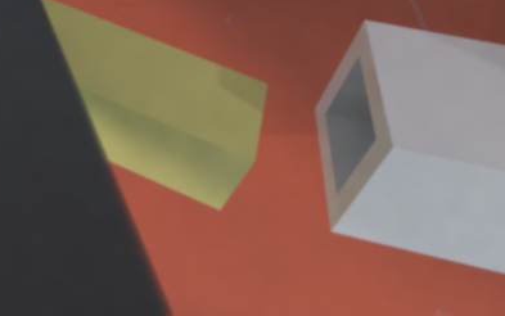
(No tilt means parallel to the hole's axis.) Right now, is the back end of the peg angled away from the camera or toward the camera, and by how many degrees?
Away from the camera, 2 degrees
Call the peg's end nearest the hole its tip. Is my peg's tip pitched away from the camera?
No.
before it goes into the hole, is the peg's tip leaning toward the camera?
yes
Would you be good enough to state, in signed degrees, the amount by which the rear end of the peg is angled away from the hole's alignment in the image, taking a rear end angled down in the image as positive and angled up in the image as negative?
-11°
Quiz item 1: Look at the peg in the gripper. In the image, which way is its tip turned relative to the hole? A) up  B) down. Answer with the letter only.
B
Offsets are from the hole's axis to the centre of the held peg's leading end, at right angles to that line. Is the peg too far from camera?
No
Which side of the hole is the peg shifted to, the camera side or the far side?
The camera side, 1 mm.
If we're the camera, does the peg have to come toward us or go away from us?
away from us
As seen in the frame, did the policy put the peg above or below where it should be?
Below
